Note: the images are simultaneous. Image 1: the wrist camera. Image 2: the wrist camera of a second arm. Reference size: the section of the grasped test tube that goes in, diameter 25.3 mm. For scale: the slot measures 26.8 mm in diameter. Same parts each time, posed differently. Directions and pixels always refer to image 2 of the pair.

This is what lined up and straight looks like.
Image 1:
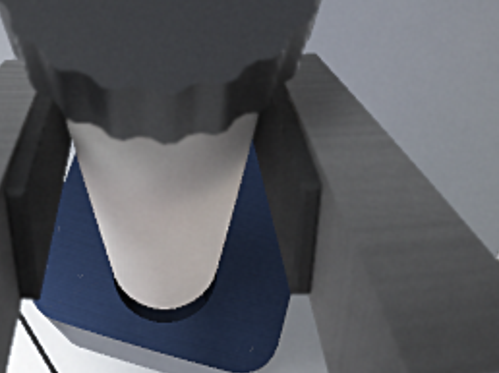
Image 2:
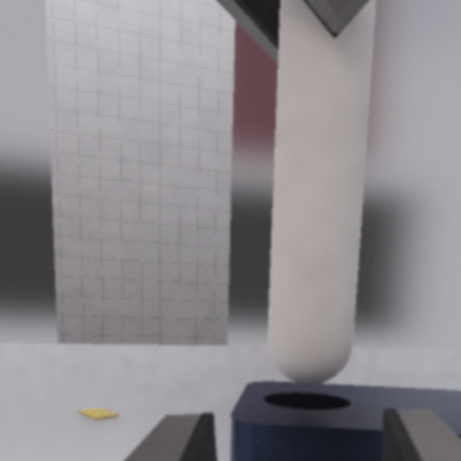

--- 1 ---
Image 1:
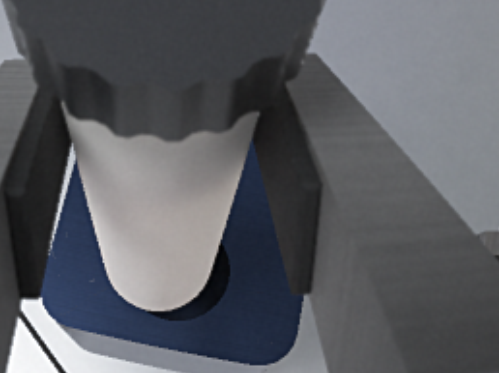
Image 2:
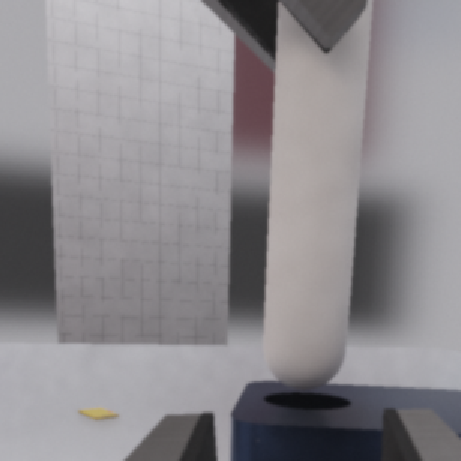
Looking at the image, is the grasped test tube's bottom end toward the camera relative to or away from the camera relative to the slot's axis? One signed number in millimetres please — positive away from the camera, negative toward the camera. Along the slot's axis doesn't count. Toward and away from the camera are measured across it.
5

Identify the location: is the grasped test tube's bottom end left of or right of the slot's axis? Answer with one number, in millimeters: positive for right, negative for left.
-2
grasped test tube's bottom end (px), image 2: (302, 388)
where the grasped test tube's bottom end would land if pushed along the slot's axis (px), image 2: (301, 397)

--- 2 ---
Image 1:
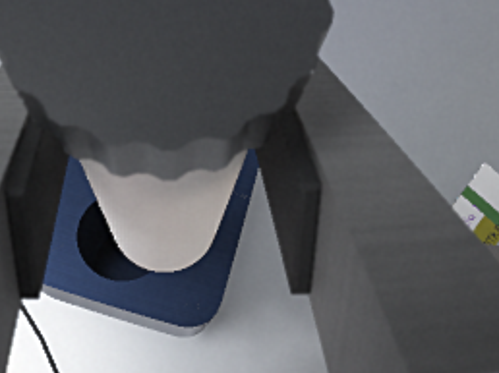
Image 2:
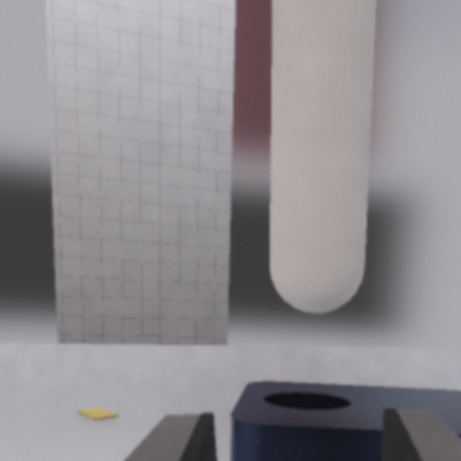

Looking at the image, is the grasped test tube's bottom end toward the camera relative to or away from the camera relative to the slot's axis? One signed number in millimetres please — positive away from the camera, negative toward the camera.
-13

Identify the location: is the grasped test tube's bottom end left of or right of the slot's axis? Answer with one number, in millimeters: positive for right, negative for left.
1
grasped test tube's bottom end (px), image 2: (315, 312)
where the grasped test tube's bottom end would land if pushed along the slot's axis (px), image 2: (310, 409)
